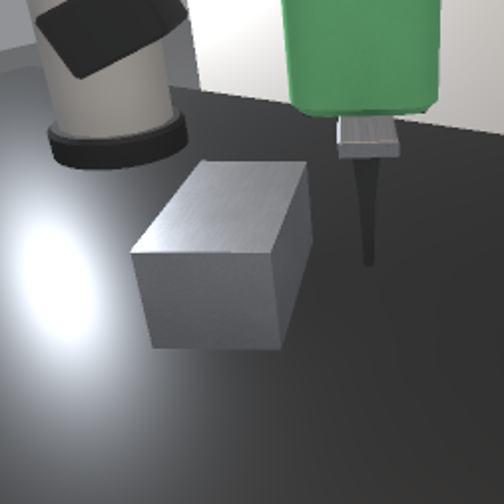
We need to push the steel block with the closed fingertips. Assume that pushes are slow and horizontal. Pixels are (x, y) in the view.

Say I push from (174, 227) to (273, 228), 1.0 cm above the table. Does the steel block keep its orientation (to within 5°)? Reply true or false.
false
